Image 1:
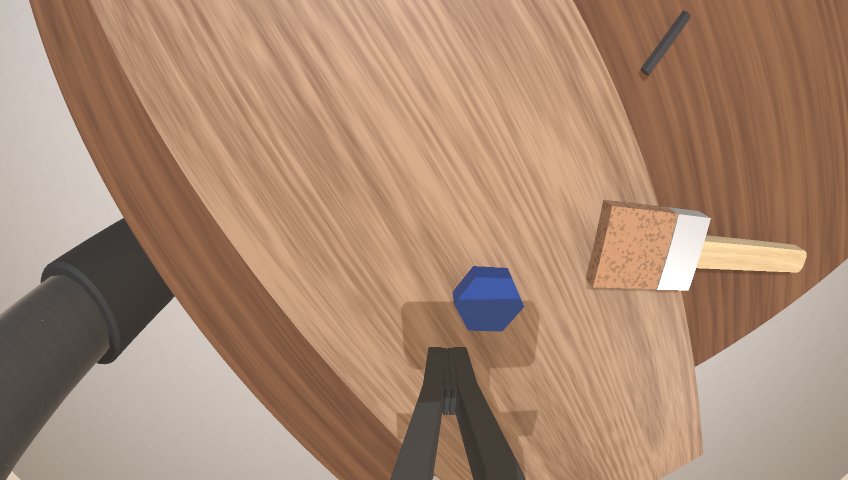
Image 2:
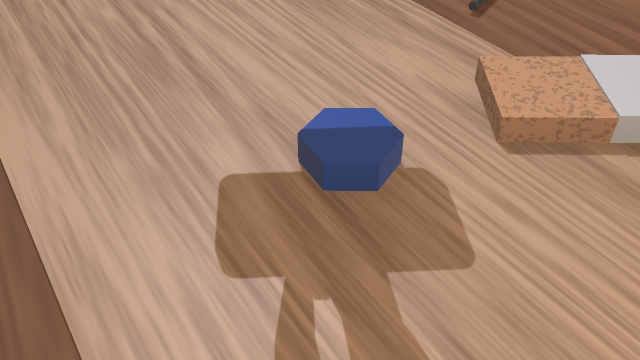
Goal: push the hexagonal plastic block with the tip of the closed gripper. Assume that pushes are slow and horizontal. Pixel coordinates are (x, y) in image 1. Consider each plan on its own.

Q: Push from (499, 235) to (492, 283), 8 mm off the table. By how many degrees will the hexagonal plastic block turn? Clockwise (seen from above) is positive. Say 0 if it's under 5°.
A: 0

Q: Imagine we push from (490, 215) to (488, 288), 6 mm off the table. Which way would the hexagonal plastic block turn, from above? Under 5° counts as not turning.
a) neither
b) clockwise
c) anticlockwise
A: a

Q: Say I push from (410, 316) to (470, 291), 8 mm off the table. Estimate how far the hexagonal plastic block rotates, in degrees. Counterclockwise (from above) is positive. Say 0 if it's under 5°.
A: -29

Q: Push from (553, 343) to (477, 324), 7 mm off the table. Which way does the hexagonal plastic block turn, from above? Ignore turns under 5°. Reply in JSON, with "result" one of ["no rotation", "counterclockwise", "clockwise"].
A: {"result": "clockwise"}

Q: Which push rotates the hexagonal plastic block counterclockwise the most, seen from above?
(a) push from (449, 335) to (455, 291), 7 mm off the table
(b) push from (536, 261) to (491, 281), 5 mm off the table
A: (b)

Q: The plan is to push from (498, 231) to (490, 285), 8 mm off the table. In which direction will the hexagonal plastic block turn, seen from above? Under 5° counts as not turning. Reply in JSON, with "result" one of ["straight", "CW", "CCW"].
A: {"result": "straight"}
